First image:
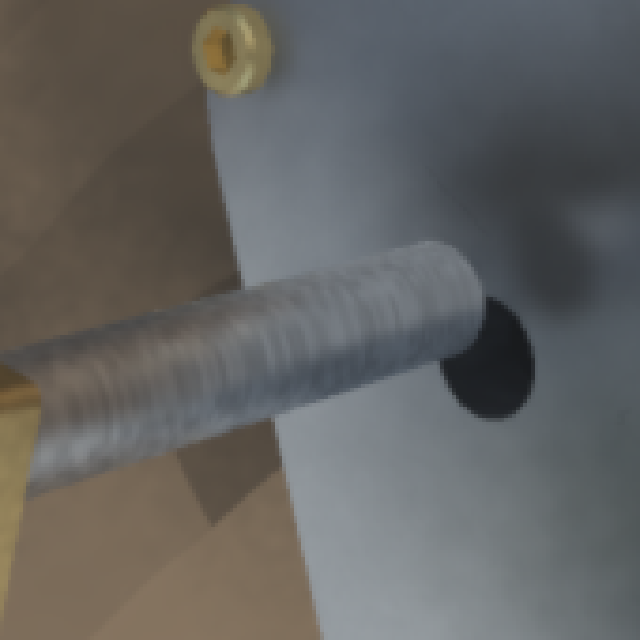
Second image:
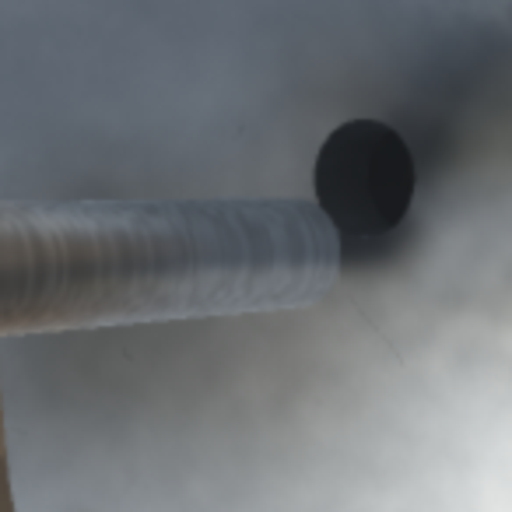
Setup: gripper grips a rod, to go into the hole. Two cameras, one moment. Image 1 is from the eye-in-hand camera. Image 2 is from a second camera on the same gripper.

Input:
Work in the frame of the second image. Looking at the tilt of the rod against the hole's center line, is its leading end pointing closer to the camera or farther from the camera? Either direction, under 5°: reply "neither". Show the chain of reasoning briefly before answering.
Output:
Leading end at x=296, y=252
20 mm back along its center line: x=102, y=262
If it were straight, that would be at x=115, y=266
The difference has a component of 12.7 px farther from the camera
At about 12.84 px/mm, that's 12.7 / 12.84 = 1.0 mm
Its back end leans asin(1.0 / 20) = 3° that way, so its leading end points closer to the camera
So: neither

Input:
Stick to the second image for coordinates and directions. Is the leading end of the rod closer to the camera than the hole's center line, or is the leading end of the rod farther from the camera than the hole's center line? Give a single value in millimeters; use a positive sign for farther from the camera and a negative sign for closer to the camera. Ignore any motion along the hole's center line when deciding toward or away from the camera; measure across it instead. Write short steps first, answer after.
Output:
The second image: leading end at x=296, y=252, hole at x=363, y=178
The first image: leading end at x=437, y=298, hole at x=485, y=357
Let g be the gap along the axis, d the offset away from the second image's camera, and s the offset downward in the second image
s ≈ 5.0 mm
In the second image it looks 4.8 mm out along the axis: 0.52 g + 0.86 d - 0.03 s = 4.8
In the first image it looks 1.8 mm out along the axis: 0.67 g - 0.72 d - 0.15 s = 1.8
Solving: g = 6.1 mm, d = 2.1 mm
So: 2.1

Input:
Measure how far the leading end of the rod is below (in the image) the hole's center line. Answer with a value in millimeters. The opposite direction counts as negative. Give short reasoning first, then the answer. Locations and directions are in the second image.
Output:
Leading end at x=296, y=252, hole at x=363, y=178
Gap along the axis ≈ 6.0 mm
Pushed straight in, it lands at x=342, y=248
Its miss has a component of 69.5 px down in the image
Scale that way ≈ 13.95 px/mm
Offset = 69.5 / 13.95 = 5.0 mm
So: 5.0

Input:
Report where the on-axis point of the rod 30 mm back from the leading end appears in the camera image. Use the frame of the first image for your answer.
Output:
x=79, y=405

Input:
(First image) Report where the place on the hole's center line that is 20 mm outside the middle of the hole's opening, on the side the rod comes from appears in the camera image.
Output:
x=269, y=424

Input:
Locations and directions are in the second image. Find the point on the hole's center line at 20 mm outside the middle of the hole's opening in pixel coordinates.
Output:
x=199, y=180

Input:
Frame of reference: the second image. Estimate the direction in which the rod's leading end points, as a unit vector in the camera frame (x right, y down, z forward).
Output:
[0.59, 0.11, 0.80]

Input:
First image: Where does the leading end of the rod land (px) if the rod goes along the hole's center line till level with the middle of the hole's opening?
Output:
x=497, y=283

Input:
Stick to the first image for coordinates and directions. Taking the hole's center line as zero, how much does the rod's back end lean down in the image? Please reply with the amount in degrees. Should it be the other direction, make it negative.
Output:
1

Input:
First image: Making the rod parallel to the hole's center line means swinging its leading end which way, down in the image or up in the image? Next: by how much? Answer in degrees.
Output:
down, 1°
